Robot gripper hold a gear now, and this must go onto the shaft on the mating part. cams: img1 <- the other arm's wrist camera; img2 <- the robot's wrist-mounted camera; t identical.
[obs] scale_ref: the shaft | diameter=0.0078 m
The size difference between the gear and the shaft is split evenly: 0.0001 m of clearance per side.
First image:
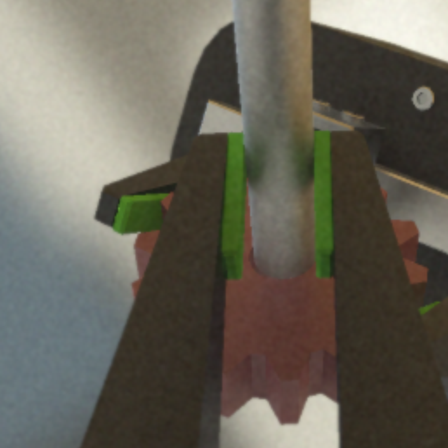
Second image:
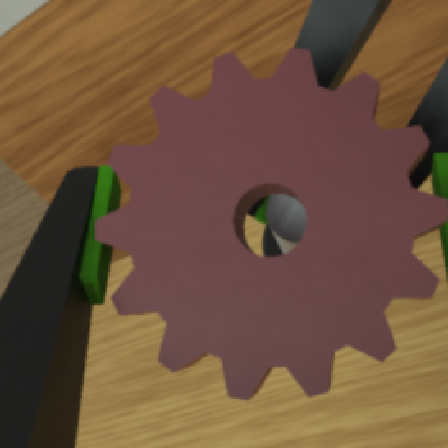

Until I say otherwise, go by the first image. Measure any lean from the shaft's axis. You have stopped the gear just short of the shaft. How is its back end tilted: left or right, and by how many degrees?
Left, 2°
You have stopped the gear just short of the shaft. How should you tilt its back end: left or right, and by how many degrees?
Right, 2°
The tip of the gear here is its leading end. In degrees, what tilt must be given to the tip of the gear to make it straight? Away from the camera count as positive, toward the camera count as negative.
+2°
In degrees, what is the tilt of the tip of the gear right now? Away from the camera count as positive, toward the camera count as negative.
-2°
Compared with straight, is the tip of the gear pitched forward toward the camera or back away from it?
The tip is pitched forward toward the camera.
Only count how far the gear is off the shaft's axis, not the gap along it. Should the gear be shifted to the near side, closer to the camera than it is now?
Yes
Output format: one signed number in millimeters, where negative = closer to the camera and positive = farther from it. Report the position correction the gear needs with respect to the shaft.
-3.3
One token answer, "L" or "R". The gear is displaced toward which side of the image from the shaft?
L
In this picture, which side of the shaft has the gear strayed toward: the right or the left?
It has strayed toward the left.
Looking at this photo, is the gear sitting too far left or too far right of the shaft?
It's sitting too far left.
